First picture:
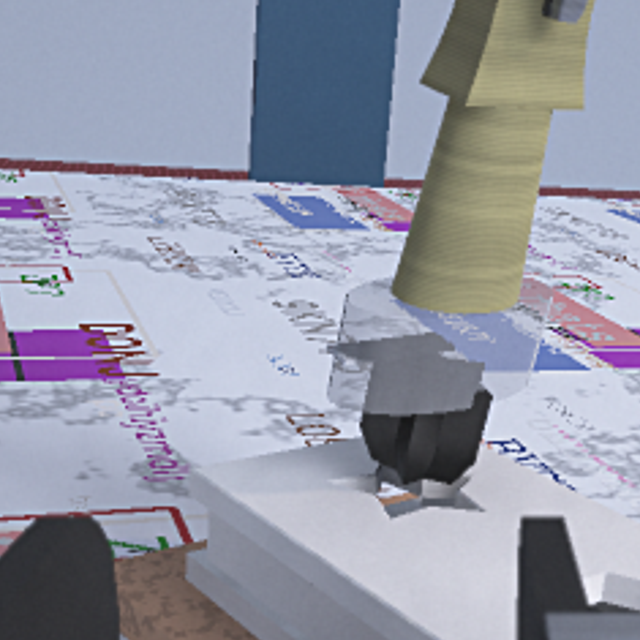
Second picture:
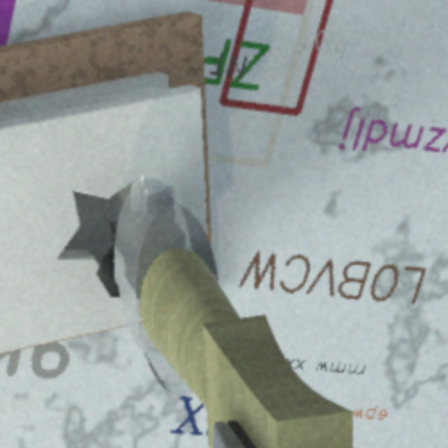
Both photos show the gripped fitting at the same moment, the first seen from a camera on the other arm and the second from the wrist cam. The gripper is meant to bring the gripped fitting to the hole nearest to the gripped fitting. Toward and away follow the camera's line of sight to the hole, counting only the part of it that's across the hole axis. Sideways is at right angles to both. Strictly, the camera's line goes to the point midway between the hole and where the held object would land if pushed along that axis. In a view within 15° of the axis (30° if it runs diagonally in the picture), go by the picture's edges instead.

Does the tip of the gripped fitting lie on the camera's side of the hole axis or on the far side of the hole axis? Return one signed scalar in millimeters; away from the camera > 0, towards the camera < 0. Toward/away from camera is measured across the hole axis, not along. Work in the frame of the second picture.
6.1
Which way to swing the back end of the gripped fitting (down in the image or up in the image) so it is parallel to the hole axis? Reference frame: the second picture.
up
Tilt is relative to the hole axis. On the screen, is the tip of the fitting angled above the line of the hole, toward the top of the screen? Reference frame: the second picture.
Yes
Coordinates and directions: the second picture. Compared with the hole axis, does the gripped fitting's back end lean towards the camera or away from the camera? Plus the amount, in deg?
towards, 6°
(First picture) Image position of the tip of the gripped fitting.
x=414, y=466
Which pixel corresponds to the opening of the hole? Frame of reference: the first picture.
x=413, y=486
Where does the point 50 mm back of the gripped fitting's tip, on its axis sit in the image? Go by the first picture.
x=479, y=198
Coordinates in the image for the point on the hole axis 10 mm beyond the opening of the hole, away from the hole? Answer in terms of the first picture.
x=418, y=433
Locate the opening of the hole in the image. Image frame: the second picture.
x=111, y=229
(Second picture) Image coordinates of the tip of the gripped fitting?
x=133, y=243
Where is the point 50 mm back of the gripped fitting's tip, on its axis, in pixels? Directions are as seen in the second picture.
x=205, y=340
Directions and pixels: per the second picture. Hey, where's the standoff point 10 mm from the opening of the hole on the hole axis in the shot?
x=129, y=244
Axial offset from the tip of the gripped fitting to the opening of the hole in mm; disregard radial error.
1.4 mm
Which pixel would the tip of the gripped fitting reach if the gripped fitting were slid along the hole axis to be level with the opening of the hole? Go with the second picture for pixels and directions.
x=130, y=241
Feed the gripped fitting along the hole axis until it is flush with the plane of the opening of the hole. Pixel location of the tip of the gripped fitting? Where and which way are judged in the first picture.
x=414, y=473
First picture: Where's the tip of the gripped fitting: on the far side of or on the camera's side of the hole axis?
far side
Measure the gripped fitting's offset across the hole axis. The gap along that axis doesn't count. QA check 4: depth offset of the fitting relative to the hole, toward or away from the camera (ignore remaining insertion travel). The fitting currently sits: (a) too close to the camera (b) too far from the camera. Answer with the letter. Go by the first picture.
b
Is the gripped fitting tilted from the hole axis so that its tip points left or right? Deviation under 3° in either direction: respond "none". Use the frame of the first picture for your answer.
left
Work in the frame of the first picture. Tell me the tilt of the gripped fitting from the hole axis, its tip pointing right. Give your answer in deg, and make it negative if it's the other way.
-7
